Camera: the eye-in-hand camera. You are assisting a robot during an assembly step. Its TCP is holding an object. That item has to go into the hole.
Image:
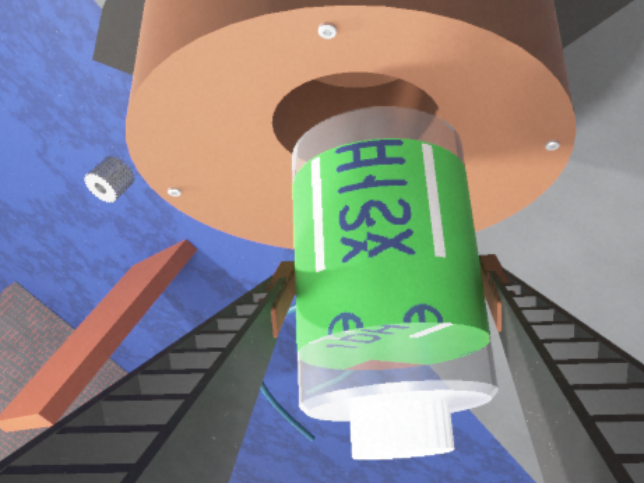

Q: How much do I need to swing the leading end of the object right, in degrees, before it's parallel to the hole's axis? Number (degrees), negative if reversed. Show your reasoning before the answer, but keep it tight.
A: Leading end at [376, 152]
50 mm back along its center line: [390, 301]
If it were straight, that would be at [381, 300]
The difference has a component of 8.7 px right
At about 3.48 px/mm, that's 8.7 / 3.48 = 2.5 mm
Its tail end leans asin(2.5 / 50) = 3° that way, so its leading end points left
Answer: 3
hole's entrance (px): [357, 127]
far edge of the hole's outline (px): [359, 171]
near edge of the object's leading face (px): [377, 106]
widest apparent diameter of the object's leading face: 156 px
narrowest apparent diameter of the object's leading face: 82 px
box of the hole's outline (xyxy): [272, 72, 441, 171]
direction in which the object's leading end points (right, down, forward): [-0.08, -0.92, 0.38]
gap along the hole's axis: 10.9 mm
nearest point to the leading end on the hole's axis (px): [357, 156]
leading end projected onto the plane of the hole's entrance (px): [375, 123]
